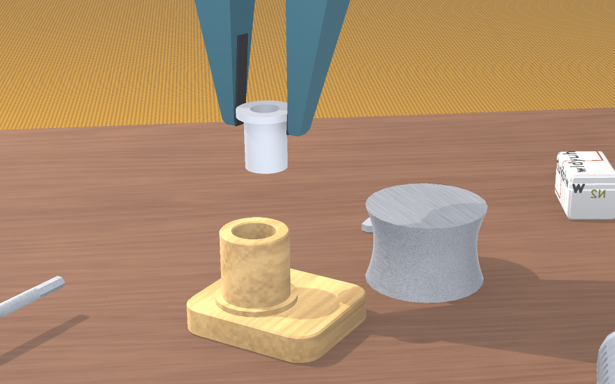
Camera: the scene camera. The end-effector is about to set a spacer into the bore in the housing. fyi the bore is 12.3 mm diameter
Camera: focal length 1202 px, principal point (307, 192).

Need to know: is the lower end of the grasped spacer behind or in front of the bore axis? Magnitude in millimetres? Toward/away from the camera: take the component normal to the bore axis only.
behind, 6 mm
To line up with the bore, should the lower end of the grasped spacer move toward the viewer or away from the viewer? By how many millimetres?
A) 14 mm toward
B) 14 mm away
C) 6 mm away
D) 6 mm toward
D
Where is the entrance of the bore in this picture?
(254, 230)
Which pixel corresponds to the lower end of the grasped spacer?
(266, 166)
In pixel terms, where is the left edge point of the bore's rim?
(232, 230)
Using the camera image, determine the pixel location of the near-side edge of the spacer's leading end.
(266, 173)
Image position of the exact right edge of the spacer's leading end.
(287, 165)
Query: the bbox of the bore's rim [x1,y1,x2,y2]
[232, 221, 276, 238]
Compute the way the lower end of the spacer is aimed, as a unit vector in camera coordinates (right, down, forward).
[0.02, 0.94, 0.35]
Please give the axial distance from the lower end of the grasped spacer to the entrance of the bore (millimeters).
17 mm
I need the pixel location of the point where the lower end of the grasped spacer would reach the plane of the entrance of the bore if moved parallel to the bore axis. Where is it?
(267, 221)
